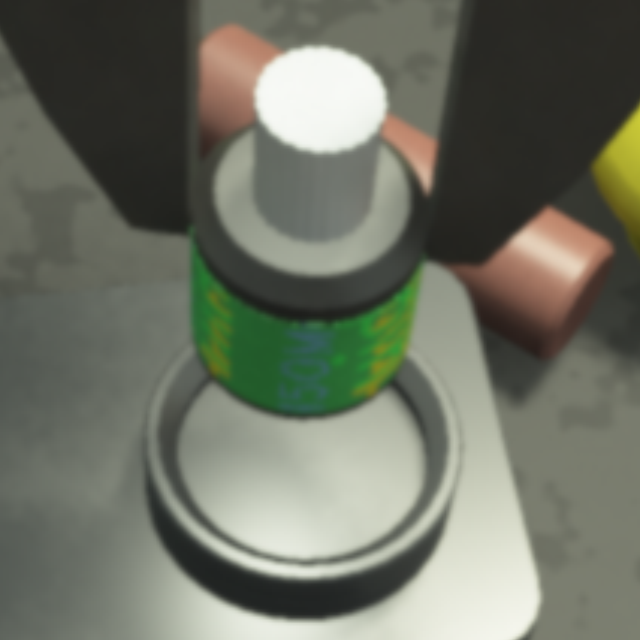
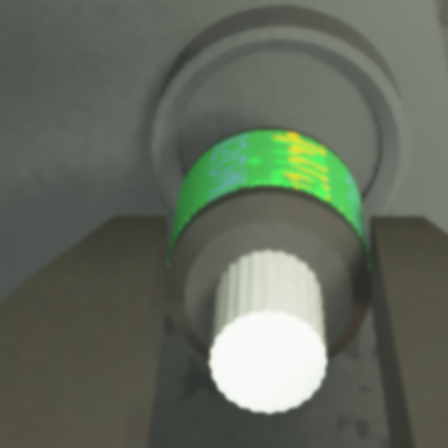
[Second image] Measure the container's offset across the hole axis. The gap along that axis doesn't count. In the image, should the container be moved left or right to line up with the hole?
Right
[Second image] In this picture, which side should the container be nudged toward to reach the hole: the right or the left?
It should be nudged toward the right.
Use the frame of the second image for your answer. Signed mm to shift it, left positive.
-1.4 mm
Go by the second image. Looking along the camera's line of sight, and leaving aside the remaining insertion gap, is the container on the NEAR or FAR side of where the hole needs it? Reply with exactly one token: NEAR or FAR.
NEAR
